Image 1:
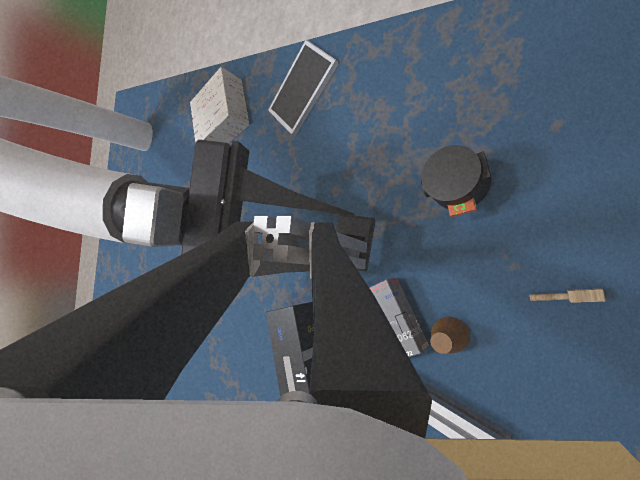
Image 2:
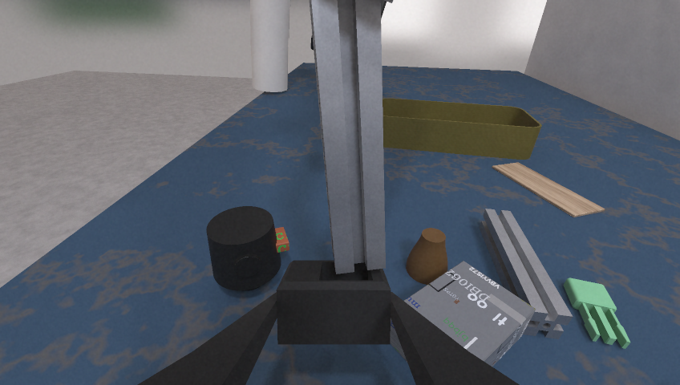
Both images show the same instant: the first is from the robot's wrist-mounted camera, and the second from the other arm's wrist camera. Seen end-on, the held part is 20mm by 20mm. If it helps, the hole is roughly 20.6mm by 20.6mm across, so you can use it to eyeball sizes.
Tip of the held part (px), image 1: (353, 255)
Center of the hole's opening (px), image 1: (350, 247)
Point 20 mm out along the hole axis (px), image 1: (346, 248)
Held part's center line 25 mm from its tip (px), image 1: (340, 252)
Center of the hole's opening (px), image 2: (345, 270)
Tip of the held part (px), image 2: (357, 257)
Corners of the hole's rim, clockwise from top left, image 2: (322, 262), (368, 262), (373, 280), (318, 280)
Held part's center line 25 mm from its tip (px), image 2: (353, 203)
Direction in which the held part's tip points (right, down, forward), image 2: [0.07, 0.93, 0.36]
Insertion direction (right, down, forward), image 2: [0.00, 0.99, 0.11]
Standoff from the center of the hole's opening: 4.2 mm
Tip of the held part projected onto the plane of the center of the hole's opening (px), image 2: (357, 266)
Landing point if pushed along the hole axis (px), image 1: (354, 254)
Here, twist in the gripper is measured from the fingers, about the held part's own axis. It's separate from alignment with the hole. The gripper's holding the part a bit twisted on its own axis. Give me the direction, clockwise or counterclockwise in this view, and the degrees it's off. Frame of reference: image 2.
Clockwise, 5°
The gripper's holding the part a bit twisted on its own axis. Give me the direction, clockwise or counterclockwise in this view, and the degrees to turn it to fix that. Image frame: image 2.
Counterclockwise, 5°
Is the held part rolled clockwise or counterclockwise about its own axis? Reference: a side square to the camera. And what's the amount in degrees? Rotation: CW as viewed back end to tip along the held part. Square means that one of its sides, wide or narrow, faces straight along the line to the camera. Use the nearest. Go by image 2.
7° counterclockwise
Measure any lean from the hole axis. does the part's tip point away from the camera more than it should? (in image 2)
yes
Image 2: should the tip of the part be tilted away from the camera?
no
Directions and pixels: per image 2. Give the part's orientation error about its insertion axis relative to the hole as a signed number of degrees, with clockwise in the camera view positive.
-6°
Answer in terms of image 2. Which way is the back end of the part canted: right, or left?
It's canted left.
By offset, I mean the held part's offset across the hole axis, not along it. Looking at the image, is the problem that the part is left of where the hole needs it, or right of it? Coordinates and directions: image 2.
It's right of it.
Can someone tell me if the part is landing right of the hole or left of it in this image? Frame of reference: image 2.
It's landing right of it.
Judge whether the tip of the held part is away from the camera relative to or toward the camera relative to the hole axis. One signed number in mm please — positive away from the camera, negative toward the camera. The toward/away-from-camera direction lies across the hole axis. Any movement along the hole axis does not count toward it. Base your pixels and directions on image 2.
4.4
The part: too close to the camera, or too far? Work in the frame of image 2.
Too far
